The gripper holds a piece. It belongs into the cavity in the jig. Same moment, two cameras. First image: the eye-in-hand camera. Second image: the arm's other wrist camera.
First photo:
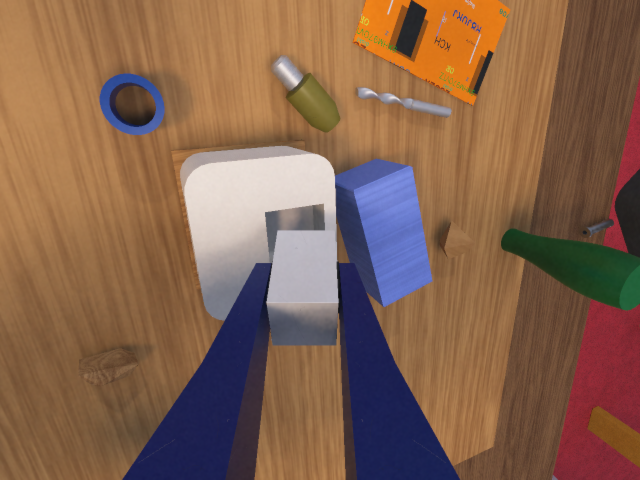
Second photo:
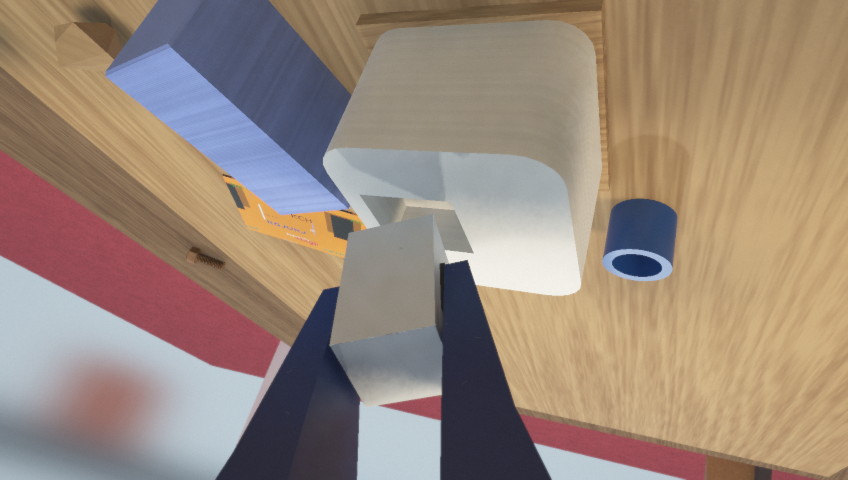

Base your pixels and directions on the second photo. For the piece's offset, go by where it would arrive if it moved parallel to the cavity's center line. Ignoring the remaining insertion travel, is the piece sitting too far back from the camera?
No.

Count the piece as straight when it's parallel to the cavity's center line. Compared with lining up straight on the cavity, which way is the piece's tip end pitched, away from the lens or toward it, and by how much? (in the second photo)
Away from the lens, 27.2°

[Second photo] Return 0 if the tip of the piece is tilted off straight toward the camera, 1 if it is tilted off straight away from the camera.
1

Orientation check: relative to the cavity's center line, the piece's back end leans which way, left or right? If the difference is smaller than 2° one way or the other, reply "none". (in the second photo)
right

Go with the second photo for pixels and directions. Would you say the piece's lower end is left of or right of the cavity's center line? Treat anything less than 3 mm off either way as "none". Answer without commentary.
none
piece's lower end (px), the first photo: [306, 251]
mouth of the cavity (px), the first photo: [297, 237]
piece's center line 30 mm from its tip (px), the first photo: [304, 311]
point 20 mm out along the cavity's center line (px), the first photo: [314, 253]
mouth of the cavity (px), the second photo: [418, 225]
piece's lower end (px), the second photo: [403, 255]
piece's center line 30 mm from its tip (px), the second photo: [398, 347]
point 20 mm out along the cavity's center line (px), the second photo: [395, 292]
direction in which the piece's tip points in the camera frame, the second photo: [0.00, -0.63, 0.78]
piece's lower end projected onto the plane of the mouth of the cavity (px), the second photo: [415, 219]
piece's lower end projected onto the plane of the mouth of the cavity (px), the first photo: [297, 243]

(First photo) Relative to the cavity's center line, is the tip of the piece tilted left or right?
right

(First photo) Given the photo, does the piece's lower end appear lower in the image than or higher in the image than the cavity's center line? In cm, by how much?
lower, 0.27 cm

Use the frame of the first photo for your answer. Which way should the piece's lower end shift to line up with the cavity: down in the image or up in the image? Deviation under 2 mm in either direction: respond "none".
up

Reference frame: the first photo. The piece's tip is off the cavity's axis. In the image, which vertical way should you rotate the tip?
Down

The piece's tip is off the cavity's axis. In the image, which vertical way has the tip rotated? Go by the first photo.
Up
